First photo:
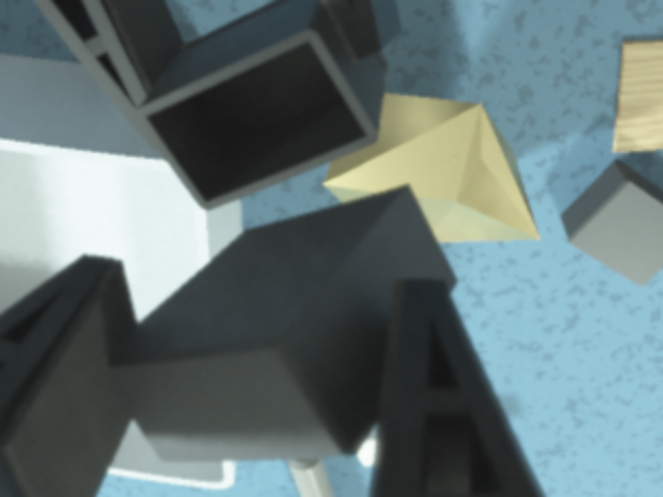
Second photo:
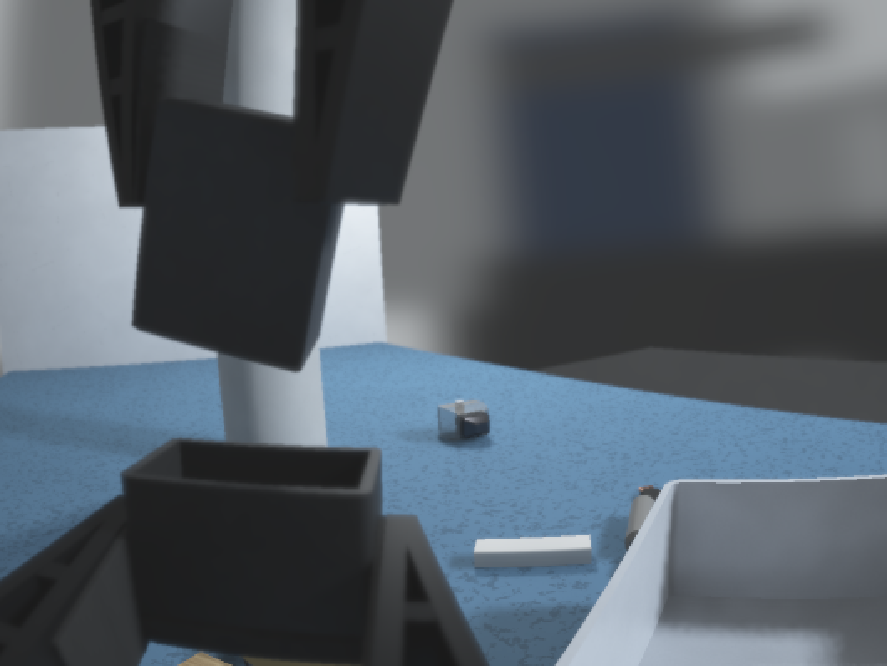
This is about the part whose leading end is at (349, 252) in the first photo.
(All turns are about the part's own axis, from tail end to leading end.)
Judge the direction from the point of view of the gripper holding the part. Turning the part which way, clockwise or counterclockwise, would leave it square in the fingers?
Clockwise
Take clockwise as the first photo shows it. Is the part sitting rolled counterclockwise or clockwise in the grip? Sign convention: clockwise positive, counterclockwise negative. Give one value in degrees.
-25.3
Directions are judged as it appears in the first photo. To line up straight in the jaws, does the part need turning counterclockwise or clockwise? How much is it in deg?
25.3° clockwise
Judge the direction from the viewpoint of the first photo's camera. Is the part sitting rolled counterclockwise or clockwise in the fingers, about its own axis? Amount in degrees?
25.3° counterclockwise
